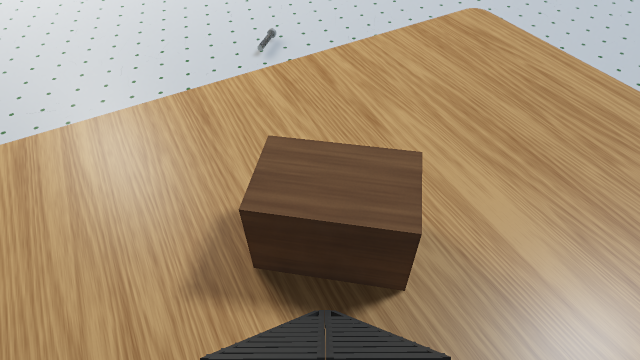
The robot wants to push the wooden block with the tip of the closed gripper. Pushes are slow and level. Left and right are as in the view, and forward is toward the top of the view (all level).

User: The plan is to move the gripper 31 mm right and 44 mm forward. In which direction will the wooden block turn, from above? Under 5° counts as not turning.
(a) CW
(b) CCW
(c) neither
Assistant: b
